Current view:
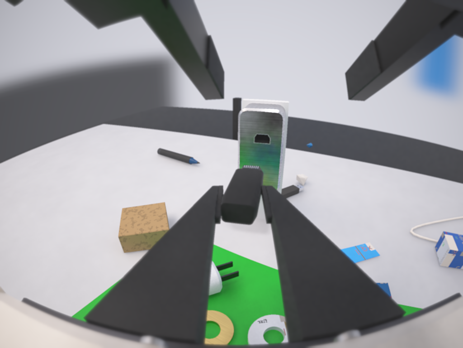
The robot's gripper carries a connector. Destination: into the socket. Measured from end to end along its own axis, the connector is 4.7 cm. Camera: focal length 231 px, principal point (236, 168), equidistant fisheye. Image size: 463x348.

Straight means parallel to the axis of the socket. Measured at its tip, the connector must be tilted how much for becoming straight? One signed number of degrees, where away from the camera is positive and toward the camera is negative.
-3°
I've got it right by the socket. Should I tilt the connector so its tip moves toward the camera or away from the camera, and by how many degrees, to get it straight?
Tip toward the camera, 3°
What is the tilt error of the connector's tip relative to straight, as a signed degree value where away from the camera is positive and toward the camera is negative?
+3°
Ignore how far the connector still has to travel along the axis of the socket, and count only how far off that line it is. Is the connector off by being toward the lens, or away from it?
Toward the lens, 2 mm.
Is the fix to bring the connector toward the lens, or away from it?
Away from the lens, 2 mm.
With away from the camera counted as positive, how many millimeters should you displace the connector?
2 mm
